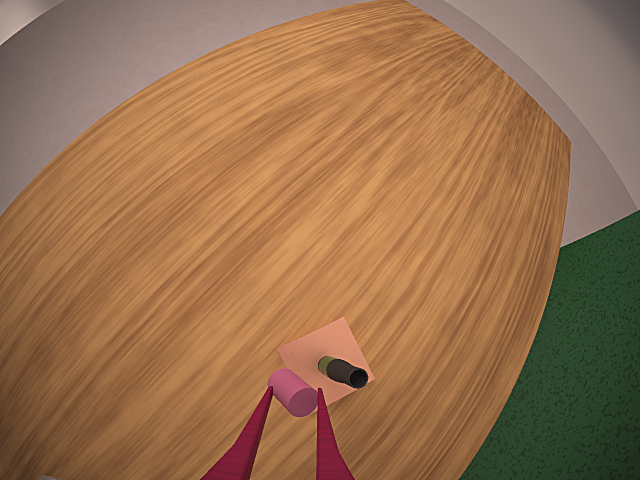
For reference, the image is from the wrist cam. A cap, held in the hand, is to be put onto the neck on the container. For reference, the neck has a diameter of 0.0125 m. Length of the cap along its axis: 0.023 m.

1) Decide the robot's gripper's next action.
Tilt the cap's back end 22 degrees to the left and 17 degrees toward the top of the picture, pivoting on its leading end. Move the cap 43.3 mm to the right. Then guide it straight on.

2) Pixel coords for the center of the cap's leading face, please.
(281, 381)

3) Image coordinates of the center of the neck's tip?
(358, 378)

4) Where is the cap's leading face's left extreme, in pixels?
(267, 384)

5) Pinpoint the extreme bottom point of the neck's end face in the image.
(358, 388)

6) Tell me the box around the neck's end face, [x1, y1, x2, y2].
[347, 368, 368, 388]

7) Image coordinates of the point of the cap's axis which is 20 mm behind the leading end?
(300, 399)

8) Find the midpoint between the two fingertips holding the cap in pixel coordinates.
(295, 390)

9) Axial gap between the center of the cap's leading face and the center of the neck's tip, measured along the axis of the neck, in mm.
3.9 mm

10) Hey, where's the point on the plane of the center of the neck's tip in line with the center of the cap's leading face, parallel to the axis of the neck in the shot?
(281, 380)

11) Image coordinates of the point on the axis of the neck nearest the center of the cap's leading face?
(360, 379)
